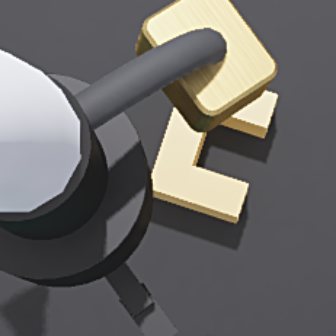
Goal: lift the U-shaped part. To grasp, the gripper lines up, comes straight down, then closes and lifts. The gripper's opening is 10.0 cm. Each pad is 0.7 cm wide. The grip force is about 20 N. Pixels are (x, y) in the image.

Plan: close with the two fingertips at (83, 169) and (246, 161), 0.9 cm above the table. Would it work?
Yes
